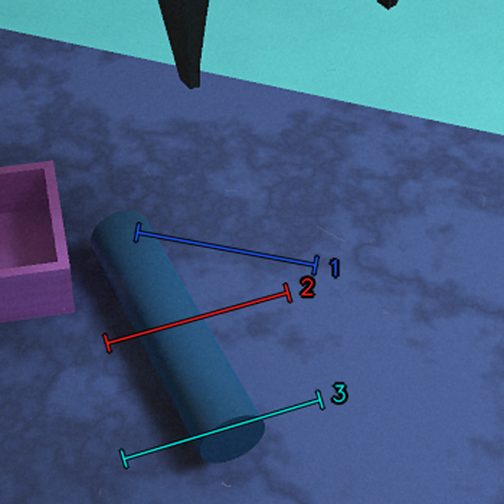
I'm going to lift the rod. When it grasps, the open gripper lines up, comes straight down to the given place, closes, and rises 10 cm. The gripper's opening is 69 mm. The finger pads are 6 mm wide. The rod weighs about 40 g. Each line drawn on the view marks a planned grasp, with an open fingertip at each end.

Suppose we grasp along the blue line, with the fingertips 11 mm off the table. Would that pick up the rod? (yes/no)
no
